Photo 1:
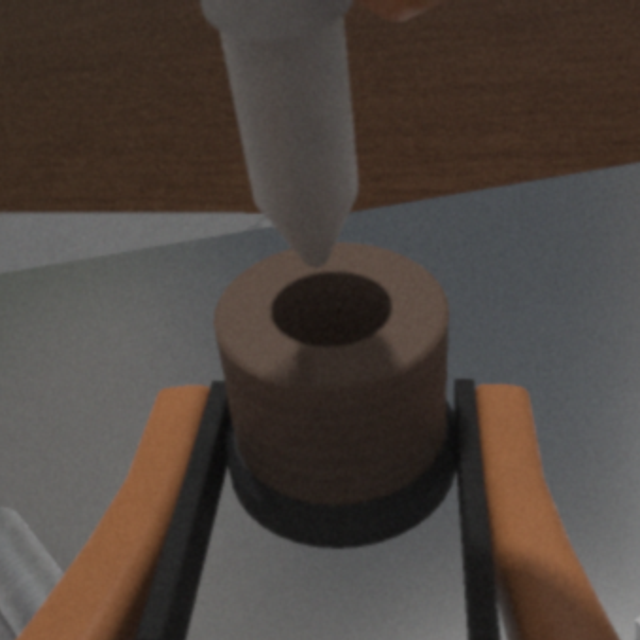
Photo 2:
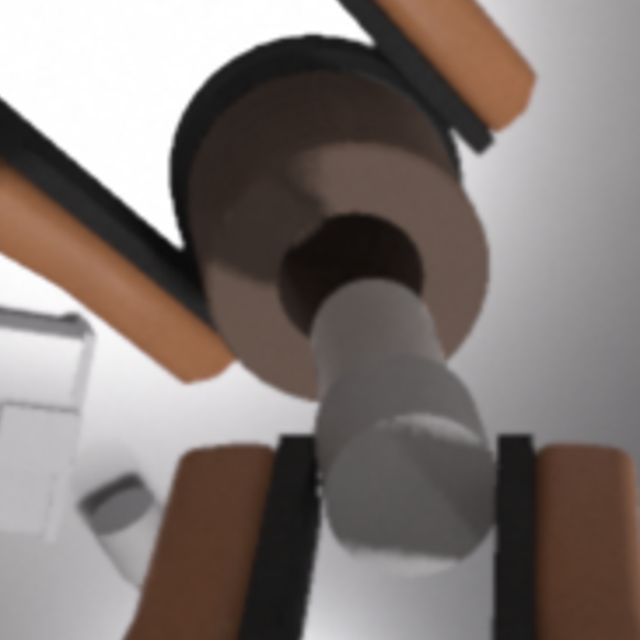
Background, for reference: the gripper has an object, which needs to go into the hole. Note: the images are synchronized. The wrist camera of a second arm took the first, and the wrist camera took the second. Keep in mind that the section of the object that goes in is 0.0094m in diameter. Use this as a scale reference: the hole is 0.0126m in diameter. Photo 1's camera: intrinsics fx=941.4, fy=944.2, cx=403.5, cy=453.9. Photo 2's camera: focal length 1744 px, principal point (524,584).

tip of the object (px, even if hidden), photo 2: (363,301)
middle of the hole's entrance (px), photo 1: (331,307)
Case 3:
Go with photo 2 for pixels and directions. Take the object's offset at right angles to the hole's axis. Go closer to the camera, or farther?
Farther.
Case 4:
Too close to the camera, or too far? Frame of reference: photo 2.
Too close.
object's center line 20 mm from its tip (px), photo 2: (387,396)
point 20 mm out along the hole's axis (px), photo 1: (316,124)
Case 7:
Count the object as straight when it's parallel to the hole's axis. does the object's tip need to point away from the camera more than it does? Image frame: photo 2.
no
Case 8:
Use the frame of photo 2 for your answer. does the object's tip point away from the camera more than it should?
yes
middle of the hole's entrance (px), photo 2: (351,281)
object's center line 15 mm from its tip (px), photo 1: (296,126)
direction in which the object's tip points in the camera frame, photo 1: [0.03, 0.57, 0.82]
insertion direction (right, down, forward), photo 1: [0.01, 0.69, 0.73]
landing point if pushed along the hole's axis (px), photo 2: (350,264)
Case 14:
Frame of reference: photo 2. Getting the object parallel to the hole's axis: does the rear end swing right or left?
right
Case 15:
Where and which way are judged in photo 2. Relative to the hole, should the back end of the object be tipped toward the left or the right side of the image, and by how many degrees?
Toward the right side, 2 degrees
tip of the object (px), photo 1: (316,259)
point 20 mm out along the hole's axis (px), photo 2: (394,399)
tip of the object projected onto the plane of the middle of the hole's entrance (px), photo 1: (321,315)
